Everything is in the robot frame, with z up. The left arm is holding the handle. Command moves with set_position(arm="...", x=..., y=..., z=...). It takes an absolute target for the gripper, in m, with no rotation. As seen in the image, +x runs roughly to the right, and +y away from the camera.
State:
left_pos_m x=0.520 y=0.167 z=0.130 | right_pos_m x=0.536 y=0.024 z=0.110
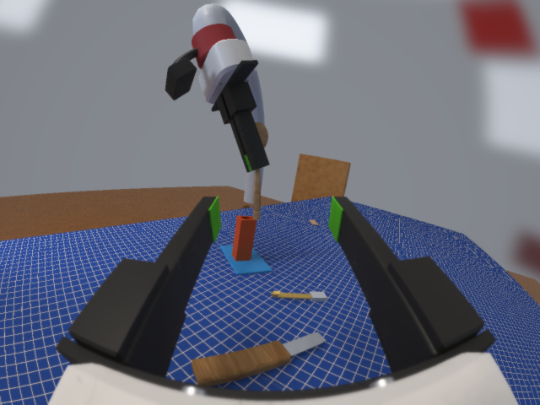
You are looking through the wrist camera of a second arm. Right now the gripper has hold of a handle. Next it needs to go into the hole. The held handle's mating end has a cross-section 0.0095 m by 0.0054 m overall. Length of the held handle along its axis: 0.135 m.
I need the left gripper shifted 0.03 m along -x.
set_position(arm="left", x=0.490, y=0.167, z=0.130)
